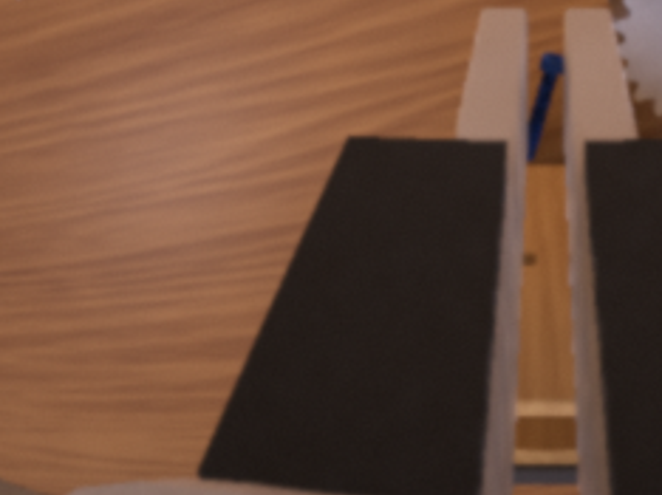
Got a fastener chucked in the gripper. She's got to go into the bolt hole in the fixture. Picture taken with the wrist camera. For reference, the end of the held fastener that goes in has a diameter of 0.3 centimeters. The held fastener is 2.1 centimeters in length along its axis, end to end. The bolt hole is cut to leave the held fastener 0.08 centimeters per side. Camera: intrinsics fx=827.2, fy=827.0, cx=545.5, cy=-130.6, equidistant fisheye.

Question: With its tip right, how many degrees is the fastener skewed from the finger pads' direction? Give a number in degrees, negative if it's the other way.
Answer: -14.5
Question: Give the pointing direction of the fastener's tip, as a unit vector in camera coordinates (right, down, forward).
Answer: [-0.25, 0.96, 0.14]
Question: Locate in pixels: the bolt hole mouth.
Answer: (527,259)
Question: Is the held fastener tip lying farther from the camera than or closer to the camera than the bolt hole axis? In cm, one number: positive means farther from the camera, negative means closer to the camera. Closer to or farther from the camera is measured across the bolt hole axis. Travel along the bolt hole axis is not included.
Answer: +0.19
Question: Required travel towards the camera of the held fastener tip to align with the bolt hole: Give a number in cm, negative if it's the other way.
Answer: +0.19
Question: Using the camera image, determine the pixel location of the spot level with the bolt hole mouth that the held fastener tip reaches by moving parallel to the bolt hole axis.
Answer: (527,253)
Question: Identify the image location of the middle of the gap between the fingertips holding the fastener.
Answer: (546,66)
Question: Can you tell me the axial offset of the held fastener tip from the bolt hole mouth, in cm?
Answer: 2.25
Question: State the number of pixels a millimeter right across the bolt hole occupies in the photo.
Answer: 5.2
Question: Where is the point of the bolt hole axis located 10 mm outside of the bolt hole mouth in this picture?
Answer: (527,217)
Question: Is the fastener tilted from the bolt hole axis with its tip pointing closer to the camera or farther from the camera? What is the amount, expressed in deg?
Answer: 1.0 degrees closer
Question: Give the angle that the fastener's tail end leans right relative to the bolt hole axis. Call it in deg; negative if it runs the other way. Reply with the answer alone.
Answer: +14.5
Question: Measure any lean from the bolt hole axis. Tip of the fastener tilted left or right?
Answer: Left
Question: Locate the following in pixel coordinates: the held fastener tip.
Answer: (526,156)
